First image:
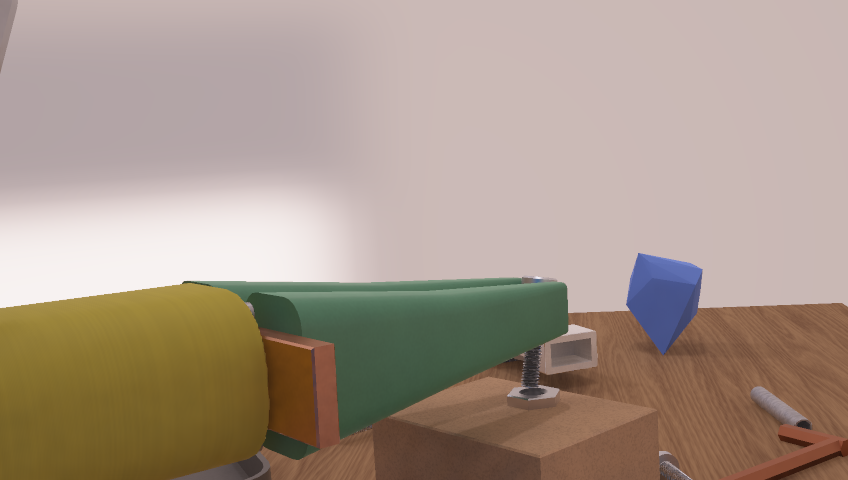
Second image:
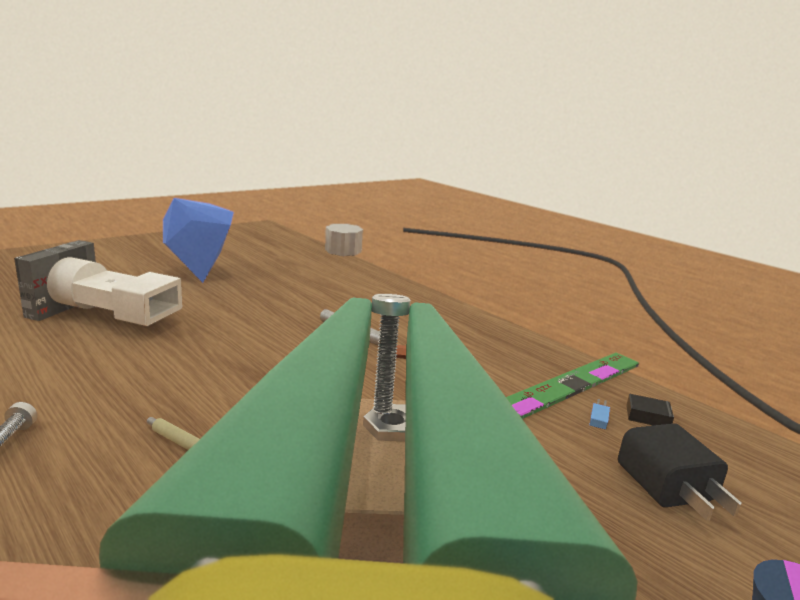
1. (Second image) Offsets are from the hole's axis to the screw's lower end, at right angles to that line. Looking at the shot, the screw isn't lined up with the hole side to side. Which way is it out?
Left
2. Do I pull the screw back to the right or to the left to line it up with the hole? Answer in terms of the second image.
right
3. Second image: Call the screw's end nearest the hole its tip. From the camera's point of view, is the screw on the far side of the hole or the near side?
The far side
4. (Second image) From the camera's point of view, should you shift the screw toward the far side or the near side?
The near side
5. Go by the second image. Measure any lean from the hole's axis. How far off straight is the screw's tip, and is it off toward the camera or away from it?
12°, toward the camera
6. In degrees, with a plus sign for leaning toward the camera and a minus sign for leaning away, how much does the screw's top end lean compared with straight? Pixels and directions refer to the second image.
-12°
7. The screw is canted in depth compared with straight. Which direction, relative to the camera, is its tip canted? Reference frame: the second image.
Toward the camera
